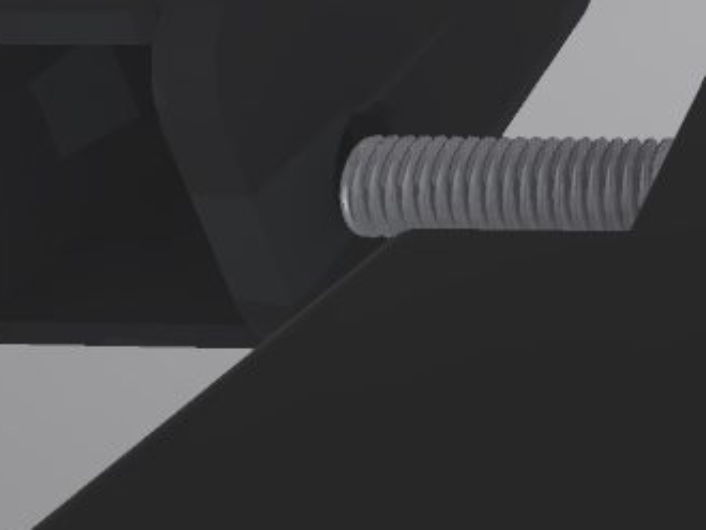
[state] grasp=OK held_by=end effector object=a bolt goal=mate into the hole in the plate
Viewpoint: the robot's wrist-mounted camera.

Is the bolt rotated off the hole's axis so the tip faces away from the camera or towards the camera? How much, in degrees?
0°
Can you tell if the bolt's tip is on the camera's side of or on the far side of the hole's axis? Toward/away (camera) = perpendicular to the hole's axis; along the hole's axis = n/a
Camera's side
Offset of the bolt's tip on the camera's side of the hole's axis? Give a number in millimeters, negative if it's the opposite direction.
+2.9
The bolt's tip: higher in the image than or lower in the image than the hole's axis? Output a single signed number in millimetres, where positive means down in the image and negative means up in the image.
+2.2
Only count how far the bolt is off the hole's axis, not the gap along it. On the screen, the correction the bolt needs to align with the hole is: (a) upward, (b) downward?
(a) upward
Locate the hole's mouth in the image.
(372,163)
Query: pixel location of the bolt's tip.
(367,185)
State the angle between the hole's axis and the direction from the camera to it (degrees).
60
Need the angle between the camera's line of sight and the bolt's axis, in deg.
60
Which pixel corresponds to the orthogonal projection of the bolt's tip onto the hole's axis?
(385,163)
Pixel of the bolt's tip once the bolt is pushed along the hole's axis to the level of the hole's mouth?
(354,185)
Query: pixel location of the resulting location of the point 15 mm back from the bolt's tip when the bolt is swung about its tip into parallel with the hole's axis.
(517,187)
